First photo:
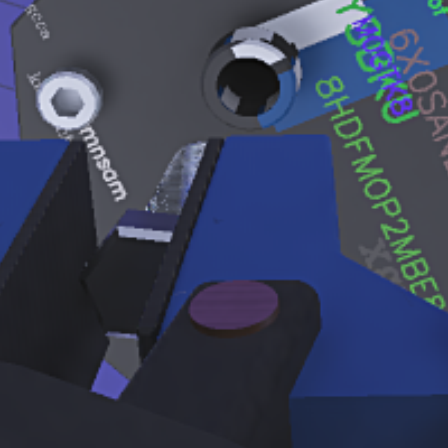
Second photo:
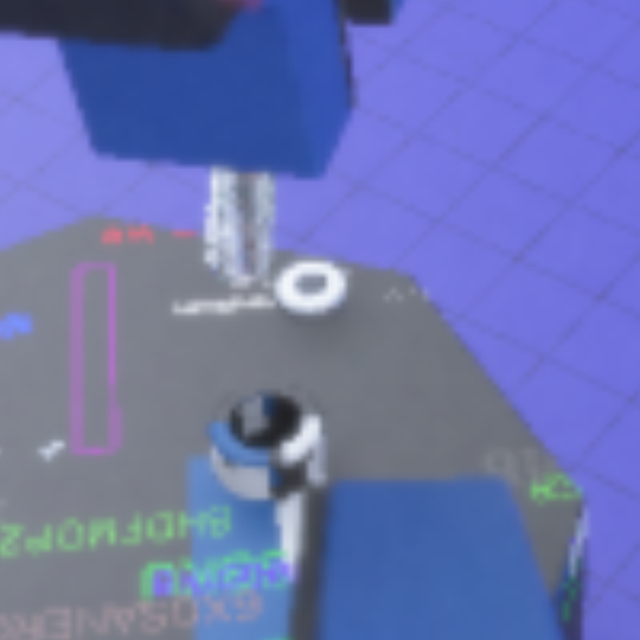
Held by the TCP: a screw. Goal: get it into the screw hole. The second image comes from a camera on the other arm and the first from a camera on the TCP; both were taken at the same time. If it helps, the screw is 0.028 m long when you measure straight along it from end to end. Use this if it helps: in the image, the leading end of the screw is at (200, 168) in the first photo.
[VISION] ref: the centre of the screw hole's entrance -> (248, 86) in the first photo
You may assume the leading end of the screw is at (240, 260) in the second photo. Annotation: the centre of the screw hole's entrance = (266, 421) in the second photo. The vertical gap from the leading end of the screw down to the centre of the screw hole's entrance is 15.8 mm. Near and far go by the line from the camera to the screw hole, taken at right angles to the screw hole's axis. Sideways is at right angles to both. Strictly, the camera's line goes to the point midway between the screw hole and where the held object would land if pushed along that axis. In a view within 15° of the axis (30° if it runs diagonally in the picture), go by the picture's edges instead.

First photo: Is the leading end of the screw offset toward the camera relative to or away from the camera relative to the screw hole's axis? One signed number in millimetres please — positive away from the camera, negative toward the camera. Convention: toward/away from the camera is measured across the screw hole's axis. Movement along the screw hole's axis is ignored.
2.4

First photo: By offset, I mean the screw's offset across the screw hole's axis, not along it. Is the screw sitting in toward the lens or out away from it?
out

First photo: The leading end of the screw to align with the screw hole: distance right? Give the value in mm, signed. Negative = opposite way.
1.4

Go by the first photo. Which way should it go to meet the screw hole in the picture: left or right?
Right

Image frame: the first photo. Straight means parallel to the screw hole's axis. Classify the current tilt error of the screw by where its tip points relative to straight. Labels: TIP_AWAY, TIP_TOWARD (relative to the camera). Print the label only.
TIP_AWAY
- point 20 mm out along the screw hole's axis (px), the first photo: (217, 169)
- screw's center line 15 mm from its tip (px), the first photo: (173, 225)
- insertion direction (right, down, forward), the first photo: [-0.02, -0.26, 0.97]
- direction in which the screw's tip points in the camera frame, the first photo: [-0.05, -0.14, 0.99]
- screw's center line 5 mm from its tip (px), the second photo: (241, 216)
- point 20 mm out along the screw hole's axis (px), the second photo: (247, 244)
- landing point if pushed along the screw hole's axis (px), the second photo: (255, 398)
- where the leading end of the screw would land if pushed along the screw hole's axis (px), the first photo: (226, 103)

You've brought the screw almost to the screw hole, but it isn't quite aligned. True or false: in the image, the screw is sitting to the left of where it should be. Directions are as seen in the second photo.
True
